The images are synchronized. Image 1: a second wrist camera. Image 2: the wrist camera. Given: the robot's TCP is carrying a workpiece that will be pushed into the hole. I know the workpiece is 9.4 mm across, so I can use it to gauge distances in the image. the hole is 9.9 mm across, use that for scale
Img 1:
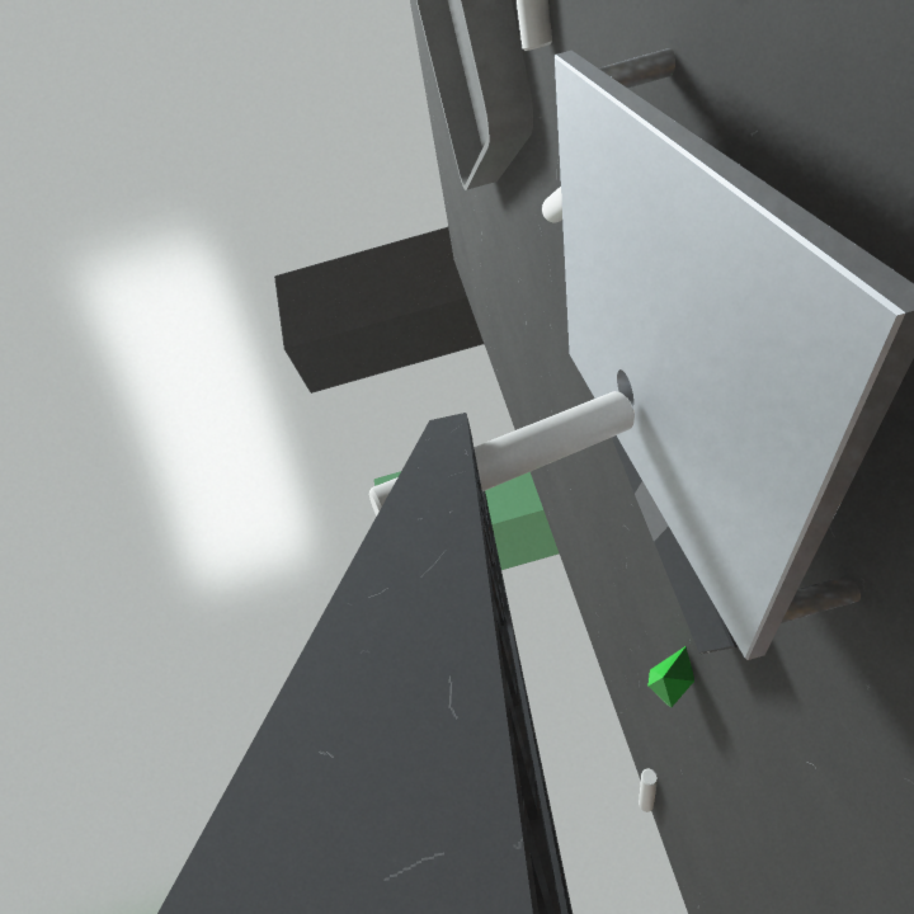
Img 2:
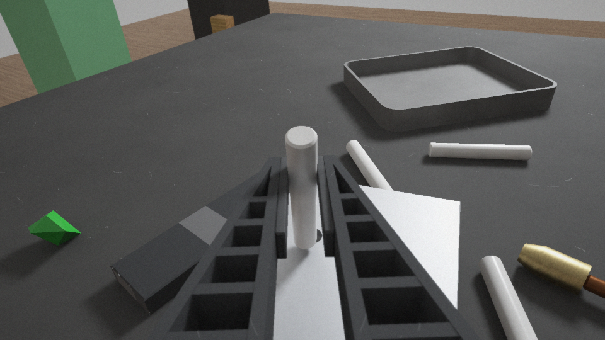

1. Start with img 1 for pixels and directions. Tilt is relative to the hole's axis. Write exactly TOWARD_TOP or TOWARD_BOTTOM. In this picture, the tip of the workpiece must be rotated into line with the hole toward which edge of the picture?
TOWARD_BOTTOM

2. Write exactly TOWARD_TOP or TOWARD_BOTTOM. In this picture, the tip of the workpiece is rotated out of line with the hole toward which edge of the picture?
TOWARD_TOP

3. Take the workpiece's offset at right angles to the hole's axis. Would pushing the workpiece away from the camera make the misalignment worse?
No

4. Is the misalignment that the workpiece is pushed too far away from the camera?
No

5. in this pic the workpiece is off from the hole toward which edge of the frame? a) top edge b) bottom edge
b

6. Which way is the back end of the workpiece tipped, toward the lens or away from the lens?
Toward the lens

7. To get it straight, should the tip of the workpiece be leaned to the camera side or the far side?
Lean it 15° to the camera side.
